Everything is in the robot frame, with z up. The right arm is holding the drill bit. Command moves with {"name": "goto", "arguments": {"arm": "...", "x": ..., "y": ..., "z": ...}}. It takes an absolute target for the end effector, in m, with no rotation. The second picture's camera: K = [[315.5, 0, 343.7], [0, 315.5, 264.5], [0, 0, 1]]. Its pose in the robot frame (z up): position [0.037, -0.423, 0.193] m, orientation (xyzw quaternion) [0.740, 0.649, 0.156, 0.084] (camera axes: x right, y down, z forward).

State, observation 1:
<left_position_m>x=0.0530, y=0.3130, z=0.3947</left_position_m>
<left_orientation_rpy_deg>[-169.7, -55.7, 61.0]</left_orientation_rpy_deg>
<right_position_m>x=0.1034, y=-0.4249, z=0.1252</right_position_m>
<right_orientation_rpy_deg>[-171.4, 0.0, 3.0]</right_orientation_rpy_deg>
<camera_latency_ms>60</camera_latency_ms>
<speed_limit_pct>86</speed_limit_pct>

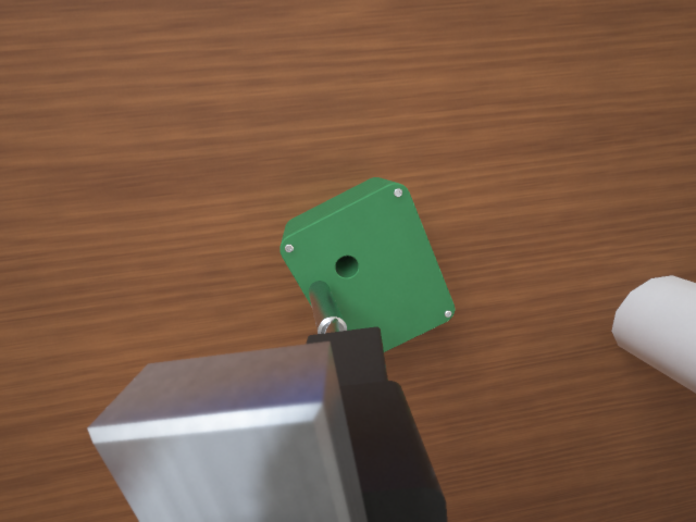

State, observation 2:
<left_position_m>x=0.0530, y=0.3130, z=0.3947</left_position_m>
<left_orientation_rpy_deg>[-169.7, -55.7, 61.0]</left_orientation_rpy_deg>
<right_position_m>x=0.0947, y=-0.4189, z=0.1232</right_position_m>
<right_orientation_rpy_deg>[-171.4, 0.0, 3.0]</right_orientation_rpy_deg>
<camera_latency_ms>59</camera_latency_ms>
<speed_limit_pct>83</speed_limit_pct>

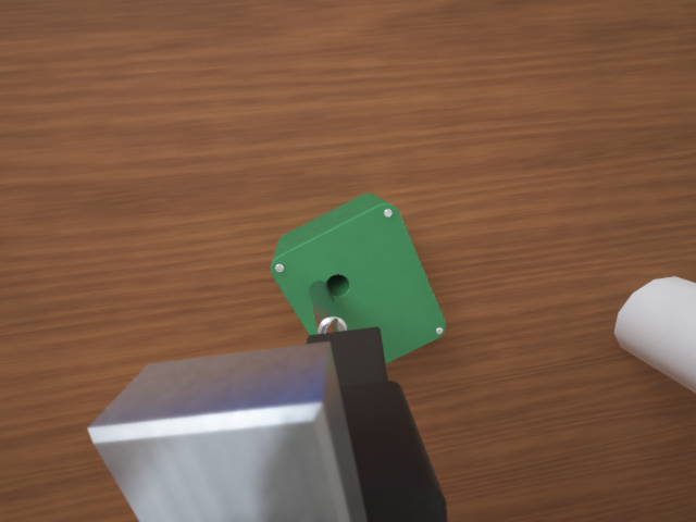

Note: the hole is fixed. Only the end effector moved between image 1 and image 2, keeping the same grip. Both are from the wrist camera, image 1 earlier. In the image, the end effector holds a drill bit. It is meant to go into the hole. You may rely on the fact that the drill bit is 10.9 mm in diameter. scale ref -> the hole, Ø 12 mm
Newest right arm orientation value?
[-171.4, 0.0, 3.0]
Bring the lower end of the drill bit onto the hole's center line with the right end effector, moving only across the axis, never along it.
{"name": "goto", "arguments": {"arm": "right", "x": 0.0941, "y": -0.4091, "z": 0.1232}}
